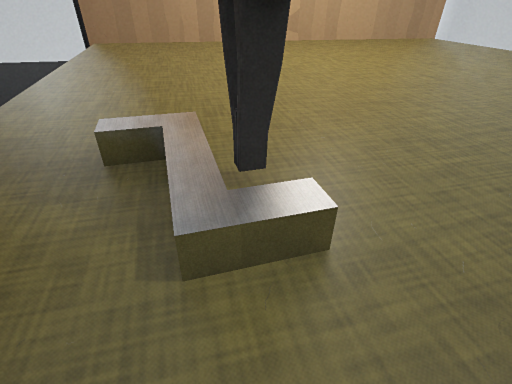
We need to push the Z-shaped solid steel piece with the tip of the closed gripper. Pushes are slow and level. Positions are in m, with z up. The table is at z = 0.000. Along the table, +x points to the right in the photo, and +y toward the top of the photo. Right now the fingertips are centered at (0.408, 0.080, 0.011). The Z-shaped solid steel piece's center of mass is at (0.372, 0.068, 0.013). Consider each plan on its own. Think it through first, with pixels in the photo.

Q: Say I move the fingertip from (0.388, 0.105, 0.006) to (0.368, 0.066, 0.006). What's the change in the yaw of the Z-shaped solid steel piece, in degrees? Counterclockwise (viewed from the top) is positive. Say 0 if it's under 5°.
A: Center of mass: (190, 171)
Path: (223, 155) to (185, 182)
Looking along the push, its line passes 0.002 m right of the center of mass.
The fingertip meets that side 45° from head-on, so it slides along it, and the force ends up right of the center of mass.
That turns it counterclockwise.
Answer: 9

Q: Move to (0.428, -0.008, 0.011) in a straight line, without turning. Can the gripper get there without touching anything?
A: Path of the gripper's tip: (249, 165) to (297, 267)
Height above the table: 0.011 m to 0.011 m
After 0.039 m, a finger hits the Z-shaped solid steel piece at (256, 186).
Answer: No

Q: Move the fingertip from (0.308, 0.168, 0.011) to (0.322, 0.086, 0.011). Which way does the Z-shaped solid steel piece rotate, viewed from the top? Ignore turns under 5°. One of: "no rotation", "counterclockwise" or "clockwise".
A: Center of mass: (190, 171)
Path: (141, 117) to (121, 158)
Looking along the push, its line passes 0.046 m right of the center of mass.
Pushing on the right turns it counterclockwise.
Answer: counterclockwise

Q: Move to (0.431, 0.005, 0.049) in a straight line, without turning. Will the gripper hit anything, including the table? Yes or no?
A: Path of the gripper's tip: (249, 165) to (308, 170)
Height above the table: 0.011 m to 0.049 m
Nothing is in the way.
Answer: No

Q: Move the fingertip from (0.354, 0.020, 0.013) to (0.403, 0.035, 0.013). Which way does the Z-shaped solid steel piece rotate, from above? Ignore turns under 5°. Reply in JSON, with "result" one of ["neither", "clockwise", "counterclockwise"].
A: Center of mass: (190, 171)
Path: (135, 219) to (239, 203)
Looking along the push, its line passes 0.041 m right of the center of mass.
Pushing on the right turns it counterclockwise.
Answer: {"result": "counterclockwise"}

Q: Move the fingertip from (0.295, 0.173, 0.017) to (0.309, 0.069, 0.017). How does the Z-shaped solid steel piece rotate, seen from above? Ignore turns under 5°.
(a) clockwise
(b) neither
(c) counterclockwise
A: Center of mass: (190, 171)
Path: (126, 109) to (87, 163)
Looking along the push, its line passes 0.062 m right of the center of mass.
Pushing on the right turns it counterclockwise.
Answer: c

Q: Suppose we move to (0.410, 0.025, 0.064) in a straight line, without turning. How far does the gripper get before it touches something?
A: Path of the gripper's tip: (249, 165) to (253, 113)
Height above the table: 0.011 m to 0.064 m
Nothing is in the way.
Answer: All the way
